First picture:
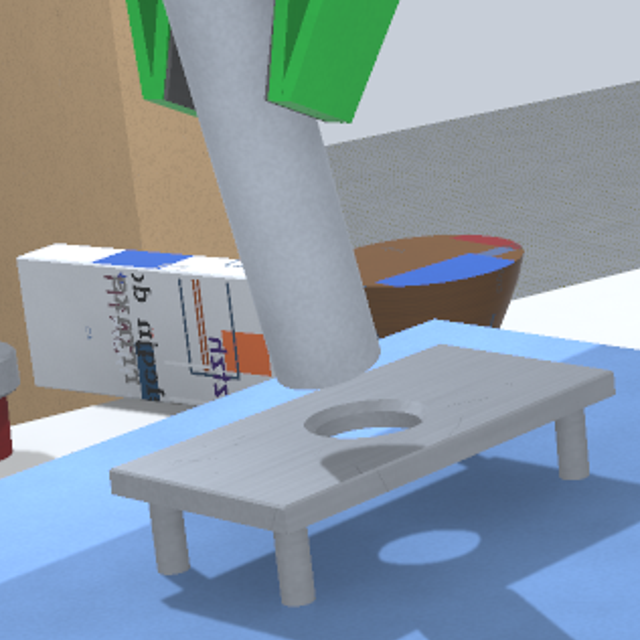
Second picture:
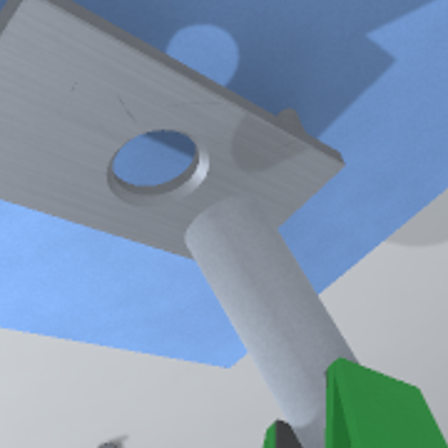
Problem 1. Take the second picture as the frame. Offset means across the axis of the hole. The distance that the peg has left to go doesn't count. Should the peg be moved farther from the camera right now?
No
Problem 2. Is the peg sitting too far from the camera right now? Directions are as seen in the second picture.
Yes
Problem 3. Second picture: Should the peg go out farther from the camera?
No
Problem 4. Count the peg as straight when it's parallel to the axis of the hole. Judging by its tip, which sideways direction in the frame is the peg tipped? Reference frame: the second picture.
Left
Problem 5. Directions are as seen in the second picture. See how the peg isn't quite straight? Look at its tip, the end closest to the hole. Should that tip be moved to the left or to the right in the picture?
Right
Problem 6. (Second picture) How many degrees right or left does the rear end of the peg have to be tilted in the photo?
9° left.
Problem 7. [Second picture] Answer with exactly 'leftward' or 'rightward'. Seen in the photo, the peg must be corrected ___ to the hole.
leftward
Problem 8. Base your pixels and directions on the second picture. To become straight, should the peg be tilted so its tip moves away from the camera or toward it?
It should be tilted so its tip moves away from the camera.
